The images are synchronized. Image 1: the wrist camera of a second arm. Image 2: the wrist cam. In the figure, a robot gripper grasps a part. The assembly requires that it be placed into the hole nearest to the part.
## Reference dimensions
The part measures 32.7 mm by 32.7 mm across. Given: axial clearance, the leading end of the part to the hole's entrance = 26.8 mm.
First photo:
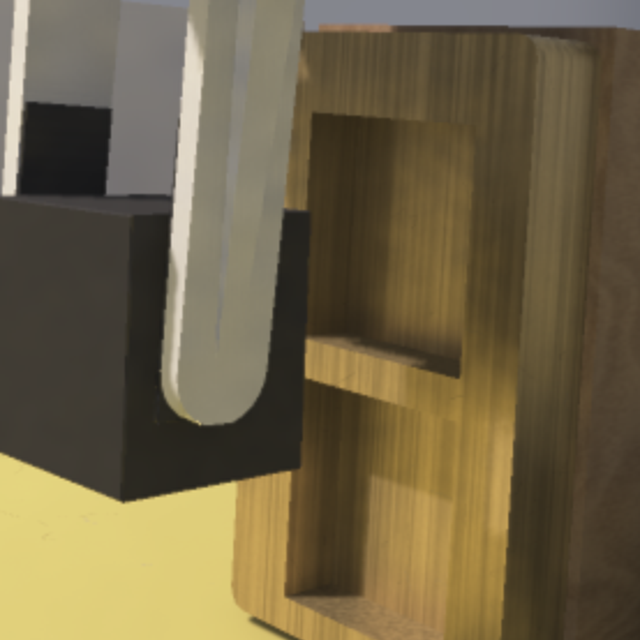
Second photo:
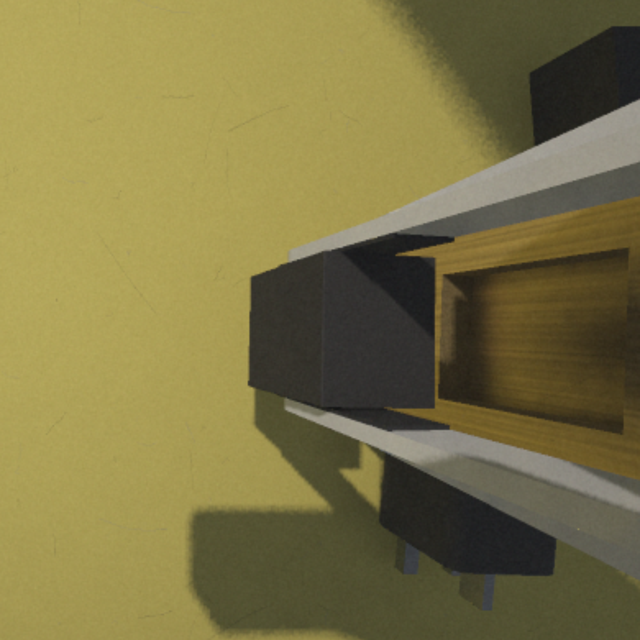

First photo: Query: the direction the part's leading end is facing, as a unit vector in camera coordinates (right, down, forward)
[0.69, 0.01, 0.72]
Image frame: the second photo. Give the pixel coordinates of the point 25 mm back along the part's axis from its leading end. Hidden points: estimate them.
[283, 330]
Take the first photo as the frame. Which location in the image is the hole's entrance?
[381, 238]
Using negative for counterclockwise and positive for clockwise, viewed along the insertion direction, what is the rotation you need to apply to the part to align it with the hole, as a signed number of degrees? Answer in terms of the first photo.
+2°
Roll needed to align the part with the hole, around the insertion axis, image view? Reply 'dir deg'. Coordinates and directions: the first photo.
cw 2
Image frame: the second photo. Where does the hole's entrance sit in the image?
[514, 338]
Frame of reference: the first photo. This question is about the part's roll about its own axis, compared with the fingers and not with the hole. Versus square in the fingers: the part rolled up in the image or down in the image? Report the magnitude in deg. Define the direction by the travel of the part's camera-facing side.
up, 2°
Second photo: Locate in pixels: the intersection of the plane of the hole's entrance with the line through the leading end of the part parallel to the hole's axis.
[466, 337]
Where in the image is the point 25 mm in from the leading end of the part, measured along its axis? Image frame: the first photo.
[61, 338]
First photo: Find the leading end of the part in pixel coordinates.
[230, 323]
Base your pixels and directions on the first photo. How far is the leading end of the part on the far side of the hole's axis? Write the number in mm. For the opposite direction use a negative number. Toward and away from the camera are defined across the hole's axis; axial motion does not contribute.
1.9
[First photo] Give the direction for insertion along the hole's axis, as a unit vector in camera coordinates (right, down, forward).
[0.69, 0.01, 0.72]
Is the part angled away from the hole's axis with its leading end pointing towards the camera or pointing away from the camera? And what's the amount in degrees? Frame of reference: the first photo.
0°
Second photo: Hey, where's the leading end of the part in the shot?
[374, 333]
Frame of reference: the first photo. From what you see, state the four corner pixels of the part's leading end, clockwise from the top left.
[165, 194], [312, 211], [302, 468], [157, 421]
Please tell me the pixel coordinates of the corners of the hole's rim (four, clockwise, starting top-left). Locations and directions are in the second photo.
[442, 274], [629, 247], [623, 434], [438, 398]
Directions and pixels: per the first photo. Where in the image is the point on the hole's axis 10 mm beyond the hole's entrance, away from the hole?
[330, 240]
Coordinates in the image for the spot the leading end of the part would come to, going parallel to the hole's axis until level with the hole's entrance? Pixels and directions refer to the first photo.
[377, 309]
